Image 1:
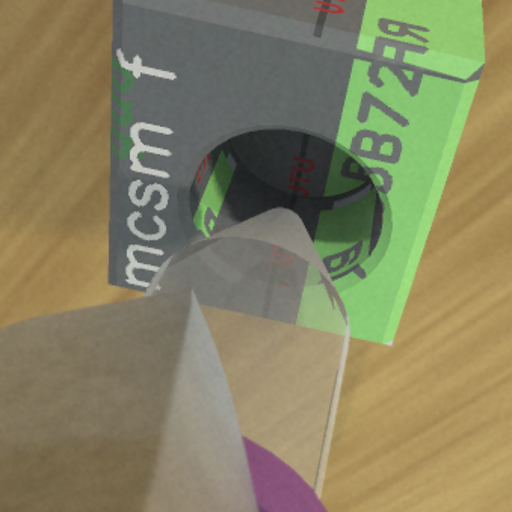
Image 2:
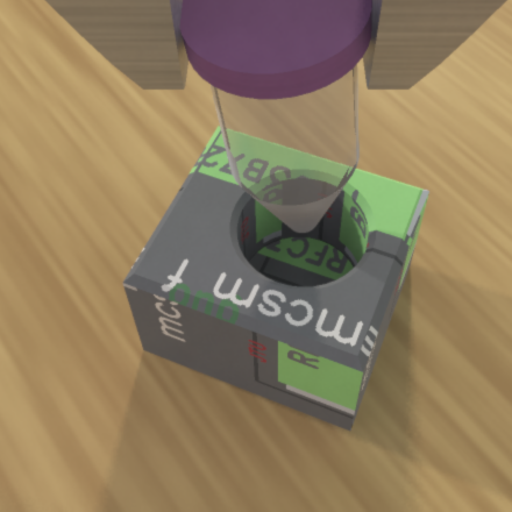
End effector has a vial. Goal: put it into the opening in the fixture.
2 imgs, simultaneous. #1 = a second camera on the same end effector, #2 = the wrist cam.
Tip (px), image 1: [282, 226]
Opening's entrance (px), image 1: [283, 219]
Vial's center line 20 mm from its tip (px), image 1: [250, 313]
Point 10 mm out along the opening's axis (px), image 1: [271, 264]
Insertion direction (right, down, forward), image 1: [0.12, -0.61, 0.78]
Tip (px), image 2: [302, 220]
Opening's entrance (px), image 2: [302, 225]
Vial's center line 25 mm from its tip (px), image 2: [292, 142]
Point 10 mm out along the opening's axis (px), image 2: [304, 197]
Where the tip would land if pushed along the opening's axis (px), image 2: [302, 225]
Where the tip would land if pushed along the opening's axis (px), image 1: [284, 218]
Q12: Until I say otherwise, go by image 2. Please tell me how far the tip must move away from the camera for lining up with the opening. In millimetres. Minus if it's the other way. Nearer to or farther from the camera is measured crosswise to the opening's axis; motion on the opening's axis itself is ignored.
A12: 0
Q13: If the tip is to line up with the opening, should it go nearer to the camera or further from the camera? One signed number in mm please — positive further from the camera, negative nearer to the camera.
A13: 0
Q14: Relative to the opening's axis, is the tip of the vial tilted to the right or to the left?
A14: Right
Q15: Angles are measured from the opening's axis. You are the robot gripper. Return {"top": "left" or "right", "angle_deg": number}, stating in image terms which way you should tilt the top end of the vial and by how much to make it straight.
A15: {"top": "right", "angle_deg": 6}
